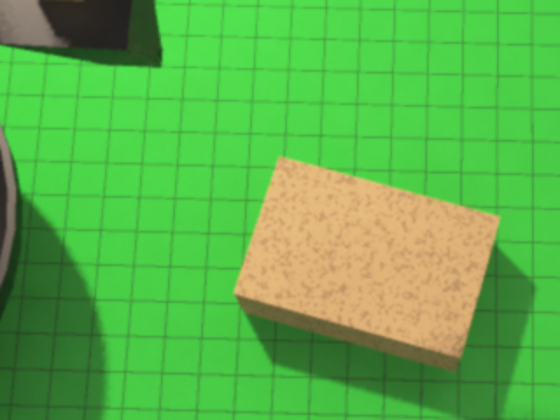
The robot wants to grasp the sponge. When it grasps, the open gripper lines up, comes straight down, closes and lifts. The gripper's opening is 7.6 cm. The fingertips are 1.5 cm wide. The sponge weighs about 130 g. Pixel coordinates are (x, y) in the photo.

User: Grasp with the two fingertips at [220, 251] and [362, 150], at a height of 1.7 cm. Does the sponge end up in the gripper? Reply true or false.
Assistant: false
